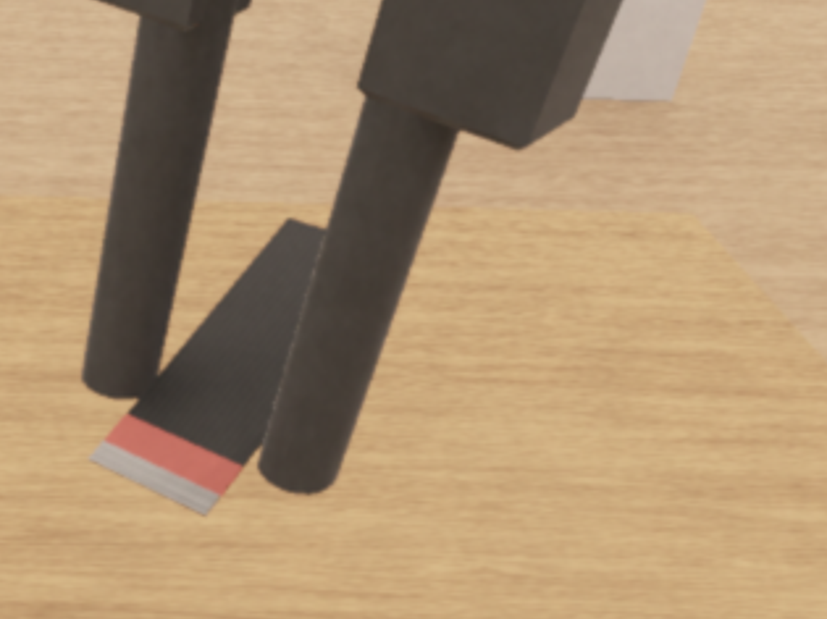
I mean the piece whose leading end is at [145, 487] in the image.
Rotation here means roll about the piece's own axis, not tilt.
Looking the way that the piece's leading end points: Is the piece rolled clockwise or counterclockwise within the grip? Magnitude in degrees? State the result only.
clockwise, 7°

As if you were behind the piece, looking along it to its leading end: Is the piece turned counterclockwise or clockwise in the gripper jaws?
clockwise
